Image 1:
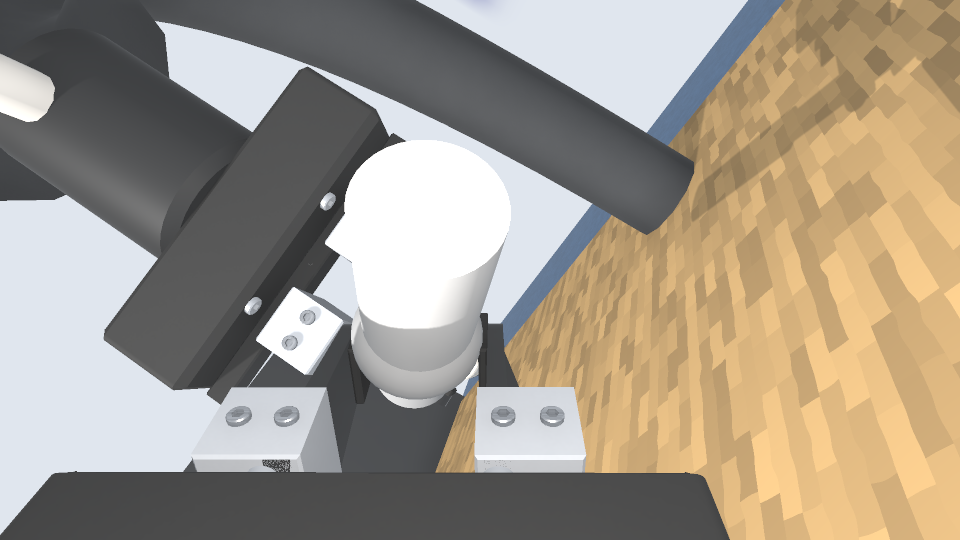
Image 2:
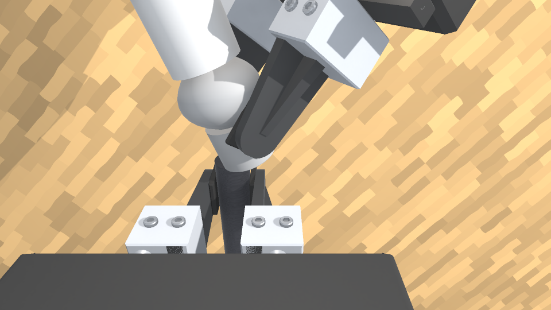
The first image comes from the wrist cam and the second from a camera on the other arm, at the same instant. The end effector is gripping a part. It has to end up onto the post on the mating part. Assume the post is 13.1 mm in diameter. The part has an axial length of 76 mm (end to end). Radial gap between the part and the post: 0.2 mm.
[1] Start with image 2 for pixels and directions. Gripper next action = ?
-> Swing the part's back end 19.3 degrees right, pivoting on its leading end. Move the part 6 mm left and 3 mm away from the camera. Then slide it straight on.
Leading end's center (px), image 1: (414, 369)
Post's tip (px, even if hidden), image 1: (439, 352)
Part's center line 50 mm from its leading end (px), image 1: (422, 286)
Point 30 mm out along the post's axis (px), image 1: (424, 348)
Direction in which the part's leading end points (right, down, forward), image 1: [-0.13, 0.44, 0.89]
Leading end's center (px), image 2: (249, 155)
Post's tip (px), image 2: (232, 159)
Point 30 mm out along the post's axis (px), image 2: (225, 81)
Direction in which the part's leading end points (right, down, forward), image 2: [0.33, 0.79, 0.51]
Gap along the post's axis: 3 mm
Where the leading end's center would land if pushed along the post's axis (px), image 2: (249, 163)
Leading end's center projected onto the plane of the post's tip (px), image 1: (416, 369)
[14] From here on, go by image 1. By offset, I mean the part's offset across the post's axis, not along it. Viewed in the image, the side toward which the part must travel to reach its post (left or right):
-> Right
